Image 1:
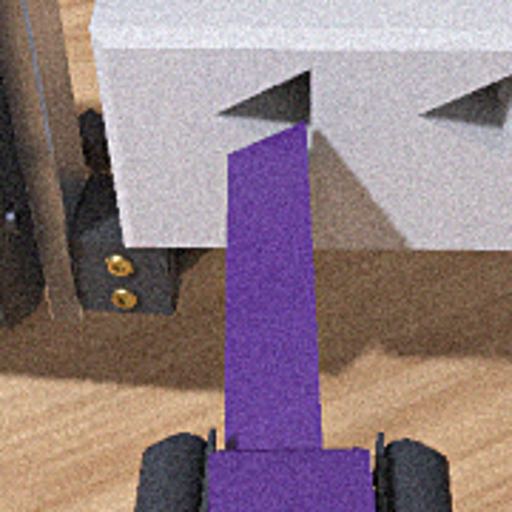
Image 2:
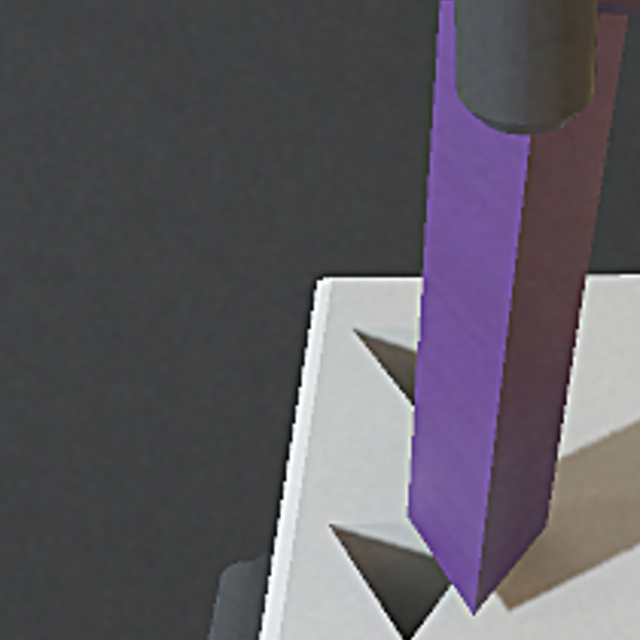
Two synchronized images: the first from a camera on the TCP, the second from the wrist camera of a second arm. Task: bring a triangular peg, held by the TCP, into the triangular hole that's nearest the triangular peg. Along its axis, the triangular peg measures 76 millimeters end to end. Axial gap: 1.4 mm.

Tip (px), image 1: [279, 153]
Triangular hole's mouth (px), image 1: [279, 114]
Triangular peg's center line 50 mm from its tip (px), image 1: [288, 462]
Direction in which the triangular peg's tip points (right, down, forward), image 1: [-0.04, -0.77, 0.63]
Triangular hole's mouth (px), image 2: [411, 561]
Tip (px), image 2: [475, 551]
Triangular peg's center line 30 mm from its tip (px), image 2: [508, 266]
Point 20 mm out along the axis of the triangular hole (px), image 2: [399, 394]
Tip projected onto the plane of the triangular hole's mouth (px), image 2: [476, 561]
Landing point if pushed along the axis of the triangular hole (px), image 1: [279, 147]
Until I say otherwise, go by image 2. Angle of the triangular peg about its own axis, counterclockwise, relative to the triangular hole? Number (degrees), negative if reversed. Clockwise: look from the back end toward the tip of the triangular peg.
-1
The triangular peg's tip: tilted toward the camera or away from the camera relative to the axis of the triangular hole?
Toward
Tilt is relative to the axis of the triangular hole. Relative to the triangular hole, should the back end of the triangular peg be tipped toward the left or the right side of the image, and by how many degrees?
Toward the left side, 5 degrees
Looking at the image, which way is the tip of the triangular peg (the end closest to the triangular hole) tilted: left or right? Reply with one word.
left
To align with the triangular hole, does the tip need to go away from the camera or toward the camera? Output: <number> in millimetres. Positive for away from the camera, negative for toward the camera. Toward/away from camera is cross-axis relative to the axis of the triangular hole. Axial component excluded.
0.4
